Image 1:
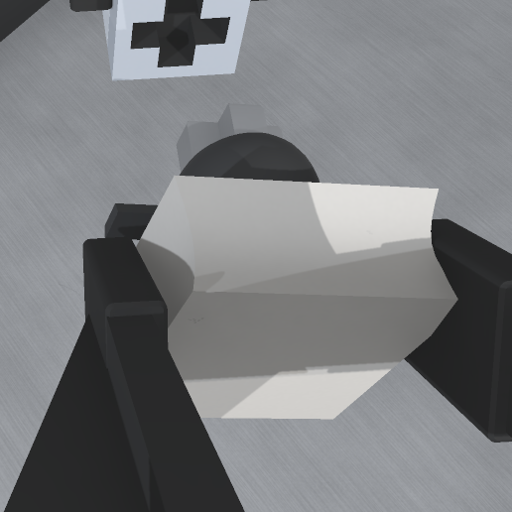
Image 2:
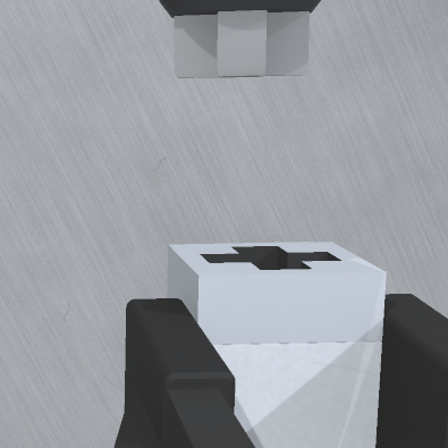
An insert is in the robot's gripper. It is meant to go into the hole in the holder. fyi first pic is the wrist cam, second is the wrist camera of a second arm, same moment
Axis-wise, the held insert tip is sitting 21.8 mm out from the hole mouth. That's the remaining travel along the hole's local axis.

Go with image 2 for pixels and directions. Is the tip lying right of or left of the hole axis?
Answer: Left
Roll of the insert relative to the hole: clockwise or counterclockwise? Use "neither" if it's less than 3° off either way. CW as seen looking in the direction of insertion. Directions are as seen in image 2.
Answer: Clockwise
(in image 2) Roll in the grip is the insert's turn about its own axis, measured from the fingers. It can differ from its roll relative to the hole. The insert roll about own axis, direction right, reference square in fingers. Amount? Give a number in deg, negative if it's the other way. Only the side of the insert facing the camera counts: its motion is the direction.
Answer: -11
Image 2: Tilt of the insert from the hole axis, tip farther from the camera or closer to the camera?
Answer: Closer
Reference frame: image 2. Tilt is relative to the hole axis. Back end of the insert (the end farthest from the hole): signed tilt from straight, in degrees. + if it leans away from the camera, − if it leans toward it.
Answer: 3°
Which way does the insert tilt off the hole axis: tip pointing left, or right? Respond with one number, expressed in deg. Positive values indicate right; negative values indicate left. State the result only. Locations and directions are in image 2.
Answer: +1
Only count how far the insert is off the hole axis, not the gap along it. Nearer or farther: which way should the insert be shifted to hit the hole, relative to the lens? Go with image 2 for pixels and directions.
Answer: Farther
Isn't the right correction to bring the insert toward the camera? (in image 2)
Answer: No
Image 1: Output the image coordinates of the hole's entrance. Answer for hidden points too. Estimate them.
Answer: [179, 33]
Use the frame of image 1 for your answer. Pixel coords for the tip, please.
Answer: [227, 133]
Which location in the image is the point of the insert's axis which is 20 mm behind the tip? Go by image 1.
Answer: [249, 244]
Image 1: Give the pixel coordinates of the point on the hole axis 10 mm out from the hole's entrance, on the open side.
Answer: [188, 78]
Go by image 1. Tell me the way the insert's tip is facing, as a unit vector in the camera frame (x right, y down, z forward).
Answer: [-0.06, -0.87, 0.49]
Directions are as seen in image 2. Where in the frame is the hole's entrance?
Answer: [269, 257]
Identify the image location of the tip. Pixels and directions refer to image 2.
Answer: [239, 76]
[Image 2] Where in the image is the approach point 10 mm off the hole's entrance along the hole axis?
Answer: [272, 175]
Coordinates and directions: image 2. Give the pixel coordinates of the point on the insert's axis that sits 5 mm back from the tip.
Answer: [240, 33]
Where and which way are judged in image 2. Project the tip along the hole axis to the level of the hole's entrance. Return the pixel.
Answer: [233, 258]
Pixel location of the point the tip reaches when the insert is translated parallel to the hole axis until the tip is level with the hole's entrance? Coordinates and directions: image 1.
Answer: [206, 31]
